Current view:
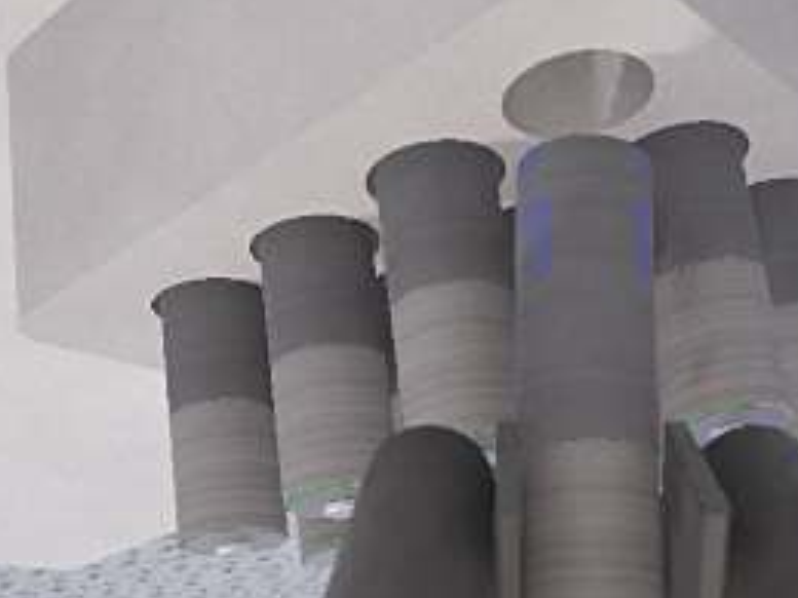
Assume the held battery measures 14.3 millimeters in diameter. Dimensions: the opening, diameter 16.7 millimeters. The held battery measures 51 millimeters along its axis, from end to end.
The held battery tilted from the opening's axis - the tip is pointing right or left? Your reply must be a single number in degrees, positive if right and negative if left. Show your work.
Tip at (583, 166)
30 mm back along its center line: (587, 437)
If it were straight, that would be at (627, 434)
The difference has a component of 39.8 px left
At about 10.02 px/mm, that's 39.8 / 10.02 = 4.0 mm
Its rear end leans asin(4.0 / 30) = 8° that way, so its tip points right
Answer: 8
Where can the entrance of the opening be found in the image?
(578, 96)
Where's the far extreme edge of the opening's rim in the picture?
(584, 136)
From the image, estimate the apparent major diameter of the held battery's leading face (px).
135
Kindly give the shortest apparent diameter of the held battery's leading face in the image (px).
68
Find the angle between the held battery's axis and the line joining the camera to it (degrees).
61
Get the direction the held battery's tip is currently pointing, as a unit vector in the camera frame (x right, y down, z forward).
[0.00, -0.97, 0.24]
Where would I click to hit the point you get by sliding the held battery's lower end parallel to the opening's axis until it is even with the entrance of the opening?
(572, 100)
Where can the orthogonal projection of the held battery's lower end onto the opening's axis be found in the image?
(589, 163)
